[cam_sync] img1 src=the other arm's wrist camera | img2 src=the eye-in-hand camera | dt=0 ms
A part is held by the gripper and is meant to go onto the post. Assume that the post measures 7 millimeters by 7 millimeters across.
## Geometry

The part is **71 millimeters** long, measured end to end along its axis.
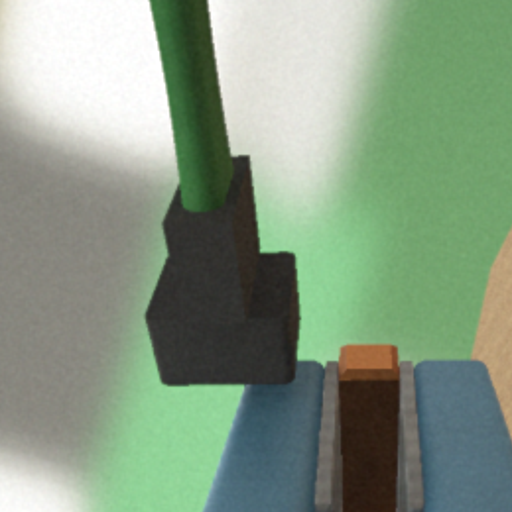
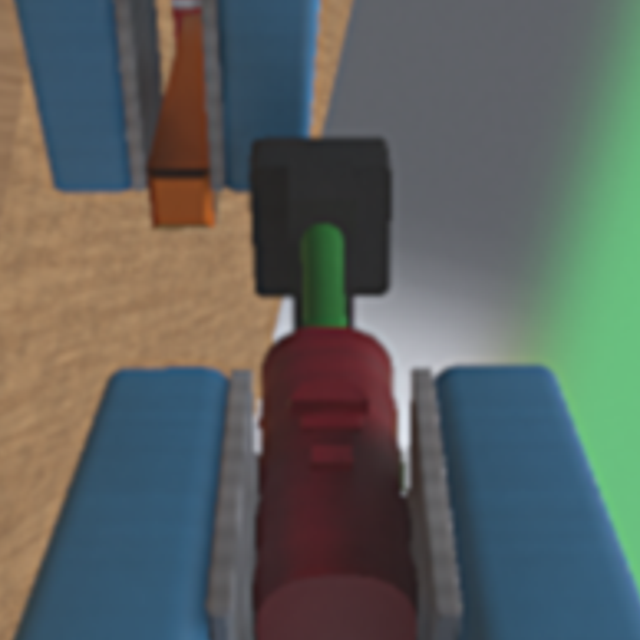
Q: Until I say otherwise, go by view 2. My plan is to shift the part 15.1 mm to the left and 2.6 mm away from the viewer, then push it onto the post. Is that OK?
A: Yes. It's already straight, so go ahead.
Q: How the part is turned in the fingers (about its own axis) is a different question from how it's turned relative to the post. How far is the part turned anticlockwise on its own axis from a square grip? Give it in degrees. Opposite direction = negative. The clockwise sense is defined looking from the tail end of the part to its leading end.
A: 0
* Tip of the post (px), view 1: (369, 356)
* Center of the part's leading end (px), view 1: (234, 349)
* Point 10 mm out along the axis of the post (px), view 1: (368, 276)
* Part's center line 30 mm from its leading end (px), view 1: (189, 56)
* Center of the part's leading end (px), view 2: (320, 201)
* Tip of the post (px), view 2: (180, 202)
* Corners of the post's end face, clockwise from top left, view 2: (153, 179), (202, 179), (205, 224), (158, 224)
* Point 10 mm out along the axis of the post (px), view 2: (172, 243)
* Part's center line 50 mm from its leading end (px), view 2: (329, 465)
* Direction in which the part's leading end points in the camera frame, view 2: [-0.03, -0.61, 0.79]
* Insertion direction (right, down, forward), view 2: [-0.02, -0.62, 0.78]
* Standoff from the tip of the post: 1.4 mm
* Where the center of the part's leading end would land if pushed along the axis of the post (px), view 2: (320, 195)
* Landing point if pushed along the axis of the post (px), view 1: (236, 360)
